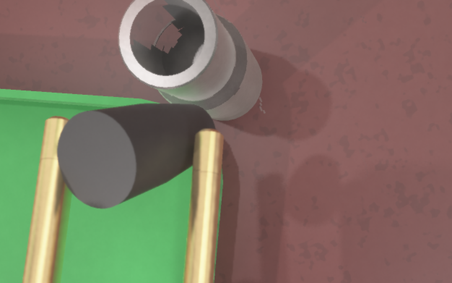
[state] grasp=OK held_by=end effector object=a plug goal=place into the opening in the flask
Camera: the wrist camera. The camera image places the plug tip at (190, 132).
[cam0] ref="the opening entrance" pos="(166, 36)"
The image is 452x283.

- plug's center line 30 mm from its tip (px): (95, 160)
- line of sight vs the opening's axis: 15.5 degrees
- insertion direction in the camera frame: [0.21, -0.10, 0.97]
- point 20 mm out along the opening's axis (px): (141, 17)
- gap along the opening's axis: 5 mm
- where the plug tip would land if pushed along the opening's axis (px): (194, 133)
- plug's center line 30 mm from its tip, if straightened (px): (154, 128)
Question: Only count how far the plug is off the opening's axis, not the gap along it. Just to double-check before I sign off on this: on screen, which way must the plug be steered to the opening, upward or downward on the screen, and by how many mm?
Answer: Upward, 19 mm
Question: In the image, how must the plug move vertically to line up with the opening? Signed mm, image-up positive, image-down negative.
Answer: +19 mm
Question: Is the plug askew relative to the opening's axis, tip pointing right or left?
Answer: right
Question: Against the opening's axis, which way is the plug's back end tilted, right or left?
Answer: left
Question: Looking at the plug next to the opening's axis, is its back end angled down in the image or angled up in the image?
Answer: down
